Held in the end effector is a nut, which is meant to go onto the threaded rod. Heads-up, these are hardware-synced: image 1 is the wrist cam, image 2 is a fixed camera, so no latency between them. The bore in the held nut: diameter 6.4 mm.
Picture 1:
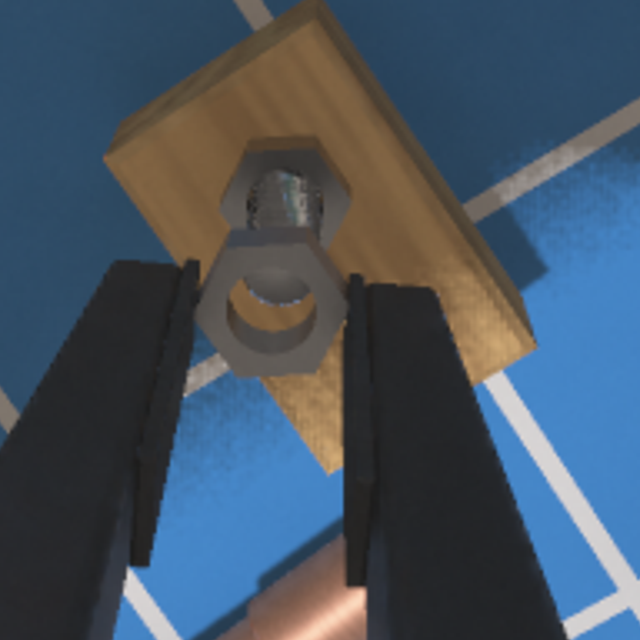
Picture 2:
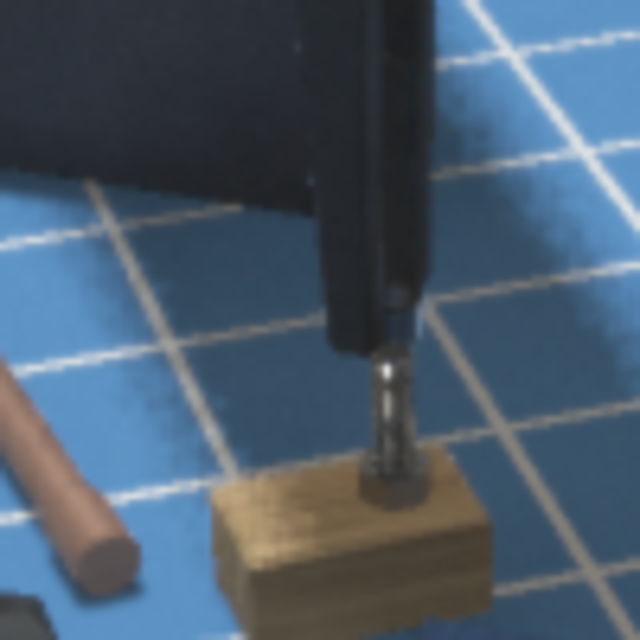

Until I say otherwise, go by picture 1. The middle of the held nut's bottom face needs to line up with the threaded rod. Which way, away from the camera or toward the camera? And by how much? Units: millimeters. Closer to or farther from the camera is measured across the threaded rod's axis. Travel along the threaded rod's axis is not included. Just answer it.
Toward, 0.6 mm
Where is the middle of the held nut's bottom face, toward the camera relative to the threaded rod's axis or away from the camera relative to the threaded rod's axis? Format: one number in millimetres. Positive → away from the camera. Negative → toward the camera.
0.6
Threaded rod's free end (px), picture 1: (280, 269)
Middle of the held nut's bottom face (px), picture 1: (273, 289)
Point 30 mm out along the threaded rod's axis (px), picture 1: (268, 417)
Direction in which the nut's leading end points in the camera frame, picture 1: [0.05, -0.28, 0.96]
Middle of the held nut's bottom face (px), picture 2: (387, 328)
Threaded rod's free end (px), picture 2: (391, 351)
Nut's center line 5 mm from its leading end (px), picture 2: (386, 296)
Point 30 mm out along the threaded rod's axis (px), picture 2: (384, 157)
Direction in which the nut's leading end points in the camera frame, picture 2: [0.02, 0.89, 0.46]
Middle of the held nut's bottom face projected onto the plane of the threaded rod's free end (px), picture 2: (388, 349)
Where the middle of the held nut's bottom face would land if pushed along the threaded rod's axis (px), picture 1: (274, 276)
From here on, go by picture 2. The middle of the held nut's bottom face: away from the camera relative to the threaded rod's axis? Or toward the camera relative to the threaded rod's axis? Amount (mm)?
Away, 0.6 mm
